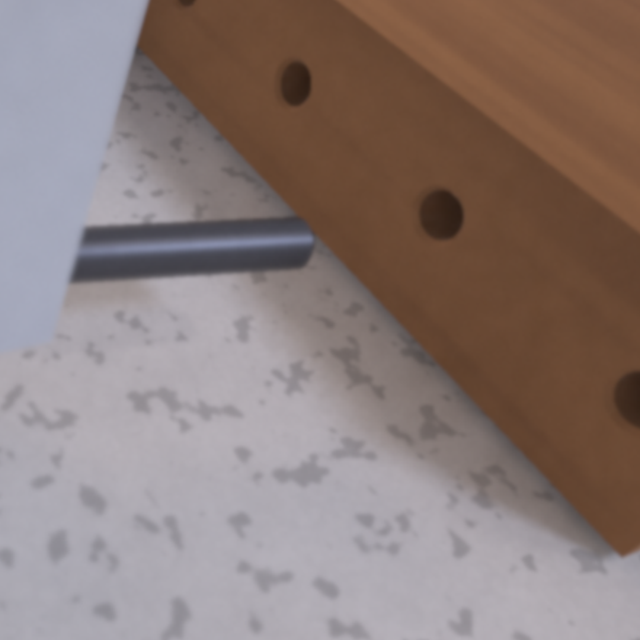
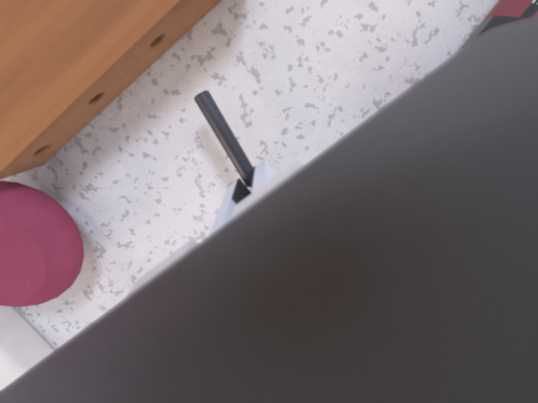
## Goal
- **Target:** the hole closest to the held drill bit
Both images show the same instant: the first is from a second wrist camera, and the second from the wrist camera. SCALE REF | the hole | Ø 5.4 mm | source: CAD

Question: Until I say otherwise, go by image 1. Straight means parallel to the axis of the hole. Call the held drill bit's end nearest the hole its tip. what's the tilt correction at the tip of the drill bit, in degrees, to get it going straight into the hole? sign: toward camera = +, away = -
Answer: -5°
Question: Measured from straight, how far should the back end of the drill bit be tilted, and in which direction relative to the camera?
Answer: 5°, toward the camera
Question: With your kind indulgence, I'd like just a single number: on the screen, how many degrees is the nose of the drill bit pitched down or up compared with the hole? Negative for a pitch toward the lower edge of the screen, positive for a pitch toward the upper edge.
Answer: -7°
